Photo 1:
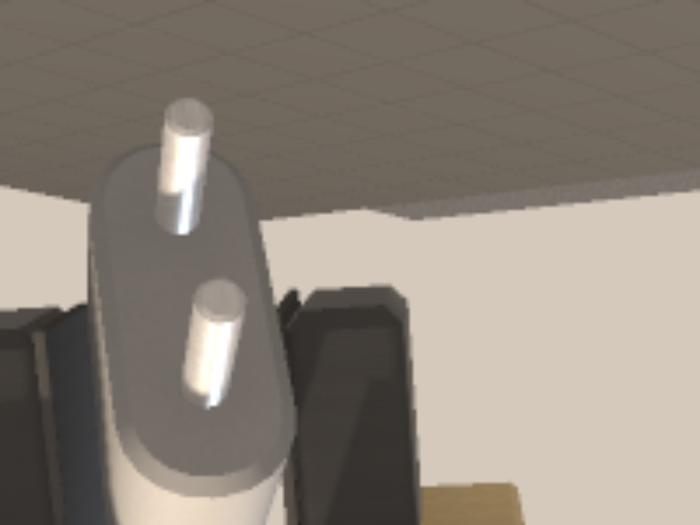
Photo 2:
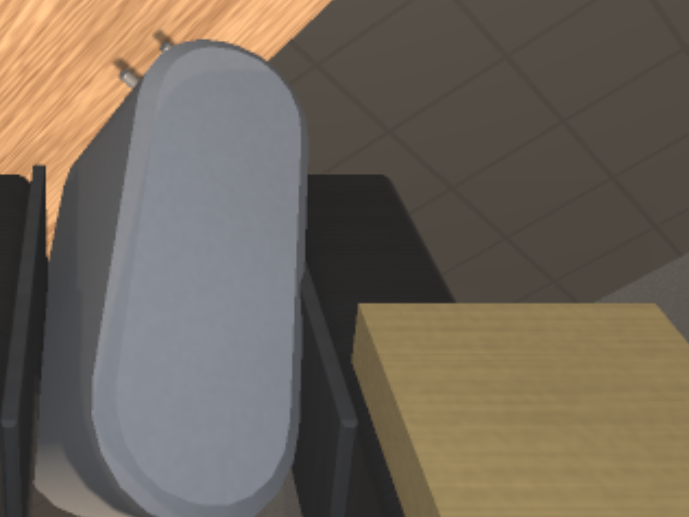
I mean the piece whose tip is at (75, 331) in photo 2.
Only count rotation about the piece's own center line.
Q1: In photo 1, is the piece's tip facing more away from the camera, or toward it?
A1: Toward

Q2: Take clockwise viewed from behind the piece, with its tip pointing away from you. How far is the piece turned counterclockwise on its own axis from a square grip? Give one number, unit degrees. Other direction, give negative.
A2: -10
